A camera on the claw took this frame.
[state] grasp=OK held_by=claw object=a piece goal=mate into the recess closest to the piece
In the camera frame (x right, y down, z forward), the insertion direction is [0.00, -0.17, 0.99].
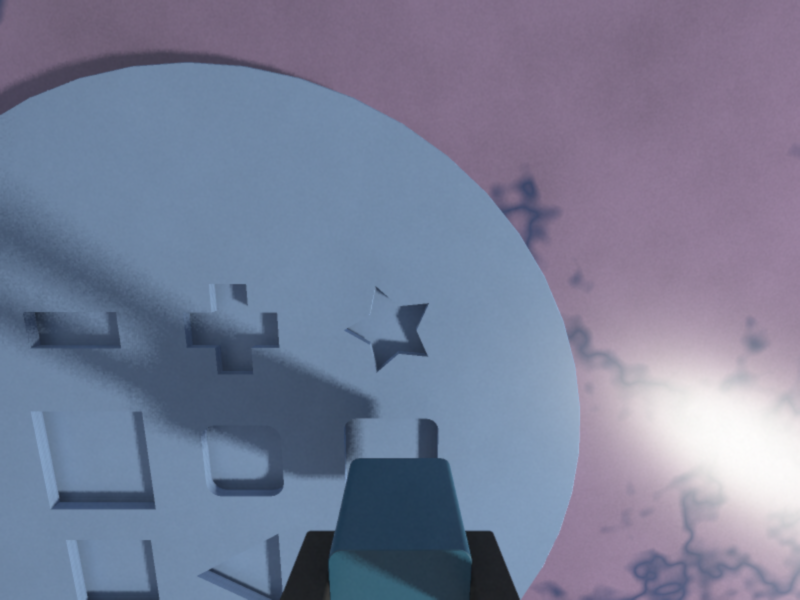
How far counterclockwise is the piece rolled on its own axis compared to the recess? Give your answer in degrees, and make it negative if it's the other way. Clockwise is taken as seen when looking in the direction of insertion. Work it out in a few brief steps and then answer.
Across its leading end, its midline runs from [350, 502] to [449, 502]
Matched to the recess, that would run from [350, 502] to [449, 502]
So it's rolled about 0°
Answer: 0
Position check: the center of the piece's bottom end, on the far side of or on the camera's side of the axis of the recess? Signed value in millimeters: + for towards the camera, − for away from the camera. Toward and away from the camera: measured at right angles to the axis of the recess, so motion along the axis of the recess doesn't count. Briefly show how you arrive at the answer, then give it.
Leading end at [399, 502], recess at [391, 461]
Gap along the axis ≈ 15.2 mm
Pushed straight in, it lands at [399, 466]
Its miss has a component of 4.3 px away from the camera
Scale that way ≈ 2.77 px/mm
Offset = 4.3 / 2.77 = 1.6 mm
Answer: -1.6
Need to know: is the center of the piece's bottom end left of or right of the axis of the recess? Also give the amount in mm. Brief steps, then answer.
Leading end at [399, 502], recess at [391, 461]
Gap along the axis ≈ 15.2 mm
Pushed straight in, it lands at [399, 466]
Its miss has a component of 8.7 px right
Scale that way ≈ 3.07 px/mm
Offset = 8.7 / 3.07 = 2.8 mm
Answer: 2.8 mm right
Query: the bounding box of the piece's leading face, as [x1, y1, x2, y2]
[349, 457, 450, 544]
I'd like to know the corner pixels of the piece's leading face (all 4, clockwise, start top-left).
[349, 457], [450, 457], [447, 544], [352, 544]
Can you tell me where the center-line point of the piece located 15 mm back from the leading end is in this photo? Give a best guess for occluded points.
[399, 551]
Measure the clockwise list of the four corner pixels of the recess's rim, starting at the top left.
[343, 418], [438, 418], [437, 502], [346, 502]
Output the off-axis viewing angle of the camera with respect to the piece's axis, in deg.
41
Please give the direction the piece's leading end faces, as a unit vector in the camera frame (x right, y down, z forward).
[0.00, -0.17, 0.99]
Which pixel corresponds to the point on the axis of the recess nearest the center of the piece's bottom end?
[389, 497]
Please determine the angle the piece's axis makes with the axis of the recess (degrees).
0
